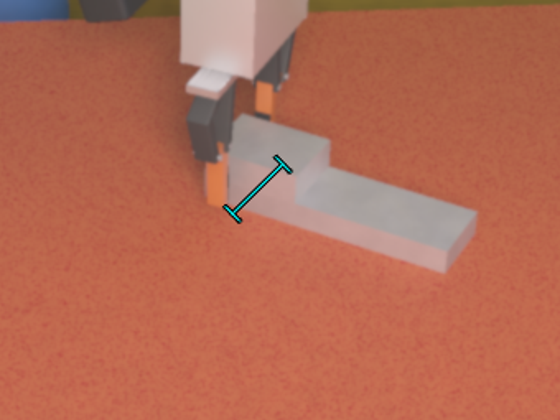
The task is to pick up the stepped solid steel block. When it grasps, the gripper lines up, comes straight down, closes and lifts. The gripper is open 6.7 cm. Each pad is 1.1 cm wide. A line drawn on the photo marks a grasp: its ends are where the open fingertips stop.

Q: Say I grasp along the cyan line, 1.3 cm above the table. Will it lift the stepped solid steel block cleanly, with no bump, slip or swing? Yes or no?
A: No
